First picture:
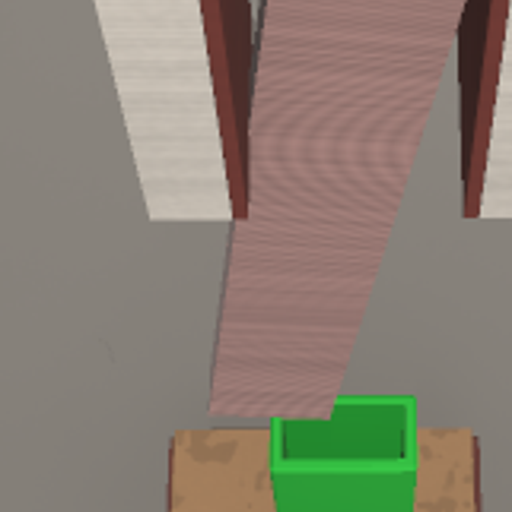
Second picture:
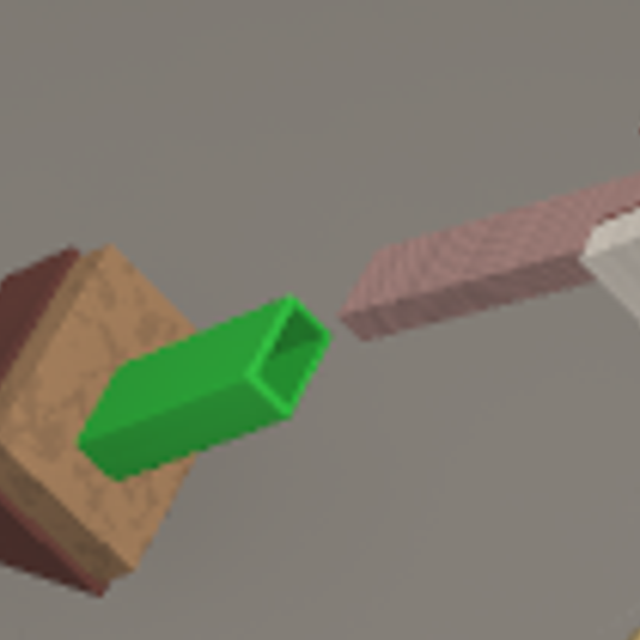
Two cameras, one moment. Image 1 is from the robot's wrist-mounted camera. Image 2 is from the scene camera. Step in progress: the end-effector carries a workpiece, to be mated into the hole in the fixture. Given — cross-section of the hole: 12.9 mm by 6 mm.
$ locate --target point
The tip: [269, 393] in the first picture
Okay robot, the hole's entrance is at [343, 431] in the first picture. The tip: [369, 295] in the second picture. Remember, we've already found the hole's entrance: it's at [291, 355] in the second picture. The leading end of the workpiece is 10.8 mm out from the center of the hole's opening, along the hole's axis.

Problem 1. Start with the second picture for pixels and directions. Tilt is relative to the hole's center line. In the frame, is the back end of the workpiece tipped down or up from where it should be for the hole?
down
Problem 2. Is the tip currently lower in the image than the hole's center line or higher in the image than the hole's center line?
Higher
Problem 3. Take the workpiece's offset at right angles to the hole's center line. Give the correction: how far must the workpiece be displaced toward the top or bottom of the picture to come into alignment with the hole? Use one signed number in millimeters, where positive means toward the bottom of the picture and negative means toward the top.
+3.5 mm
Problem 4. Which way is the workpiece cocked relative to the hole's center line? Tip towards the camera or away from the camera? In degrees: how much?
Away, 6°
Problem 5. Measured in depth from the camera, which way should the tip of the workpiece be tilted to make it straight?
Toward the camera
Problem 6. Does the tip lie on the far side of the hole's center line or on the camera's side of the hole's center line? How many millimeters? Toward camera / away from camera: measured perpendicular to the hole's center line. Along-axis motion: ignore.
Far side, 6.2 mm
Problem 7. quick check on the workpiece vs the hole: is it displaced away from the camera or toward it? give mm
away from the camera, 6.2 mm
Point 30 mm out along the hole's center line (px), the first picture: [340, 320]
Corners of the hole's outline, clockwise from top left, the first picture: [281, 404], [404, 404], [405, 459], [280, 459]
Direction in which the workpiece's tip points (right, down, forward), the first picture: [-0.13, 0.43, 0.89]
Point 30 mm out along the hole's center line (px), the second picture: [452, 292]
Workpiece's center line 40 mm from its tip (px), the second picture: [581, 237]
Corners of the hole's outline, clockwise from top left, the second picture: [295, 305], [325, 335], [288, 406], [256, 375]
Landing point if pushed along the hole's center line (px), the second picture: [313, 317]
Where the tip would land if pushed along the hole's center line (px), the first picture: [274, 429]
